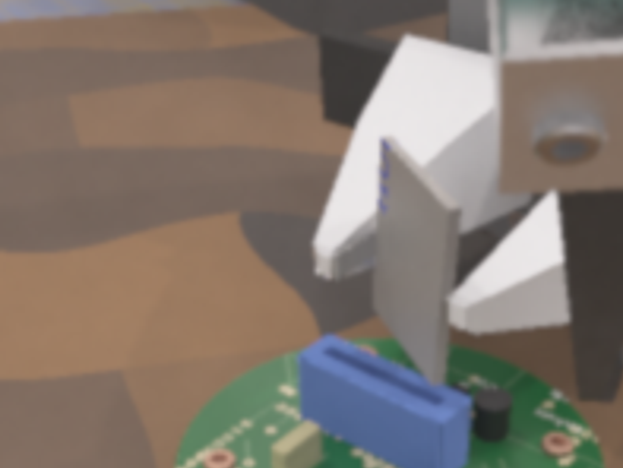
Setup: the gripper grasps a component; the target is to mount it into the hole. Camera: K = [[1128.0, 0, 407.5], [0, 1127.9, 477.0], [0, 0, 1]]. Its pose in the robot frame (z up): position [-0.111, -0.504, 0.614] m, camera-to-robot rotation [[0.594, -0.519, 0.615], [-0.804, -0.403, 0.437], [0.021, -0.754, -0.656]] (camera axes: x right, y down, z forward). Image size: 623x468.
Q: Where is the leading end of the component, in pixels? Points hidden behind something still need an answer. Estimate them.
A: (406, 344)

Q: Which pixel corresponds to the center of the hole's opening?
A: (382, 375)

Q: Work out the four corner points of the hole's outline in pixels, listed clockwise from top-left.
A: (321, 352), (330, 346), (446, 398), (437, 406)

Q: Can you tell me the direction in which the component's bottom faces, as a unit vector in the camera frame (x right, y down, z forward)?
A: [-0.06, 0.73, 0.68]

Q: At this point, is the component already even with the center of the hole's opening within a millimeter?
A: No

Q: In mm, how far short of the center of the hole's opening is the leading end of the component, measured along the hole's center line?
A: 3 mm

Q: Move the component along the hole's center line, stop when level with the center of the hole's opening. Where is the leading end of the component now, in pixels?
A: (406, 360)

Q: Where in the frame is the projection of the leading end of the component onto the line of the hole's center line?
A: (382, 359)

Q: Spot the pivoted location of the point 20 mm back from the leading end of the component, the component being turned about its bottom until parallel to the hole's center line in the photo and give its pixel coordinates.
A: (409, 238)

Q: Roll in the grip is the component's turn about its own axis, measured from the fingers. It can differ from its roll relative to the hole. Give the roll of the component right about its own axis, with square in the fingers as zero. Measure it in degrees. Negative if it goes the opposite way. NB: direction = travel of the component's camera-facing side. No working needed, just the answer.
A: -28

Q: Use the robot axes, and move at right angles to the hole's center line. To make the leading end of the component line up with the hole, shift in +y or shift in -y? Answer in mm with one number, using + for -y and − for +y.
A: -1

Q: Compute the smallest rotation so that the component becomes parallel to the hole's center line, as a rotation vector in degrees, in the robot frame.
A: [-3, 0, 0]

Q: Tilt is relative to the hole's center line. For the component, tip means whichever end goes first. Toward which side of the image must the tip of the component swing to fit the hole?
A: Right

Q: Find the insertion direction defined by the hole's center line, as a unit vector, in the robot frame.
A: [0.00, 0.00, -1.00]

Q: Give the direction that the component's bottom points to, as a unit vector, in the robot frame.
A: [0.00, 0.05, -1.00]

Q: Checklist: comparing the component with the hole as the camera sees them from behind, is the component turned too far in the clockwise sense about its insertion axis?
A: Yes

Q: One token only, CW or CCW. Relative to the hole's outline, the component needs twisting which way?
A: CCW

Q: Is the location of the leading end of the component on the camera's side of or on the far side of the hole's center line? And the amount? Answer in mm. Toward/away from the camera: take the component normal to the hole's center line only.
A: 4 mm to the far side

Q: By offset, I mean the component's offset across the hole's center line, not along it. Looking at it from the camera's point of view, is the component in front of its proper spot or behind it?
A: behind
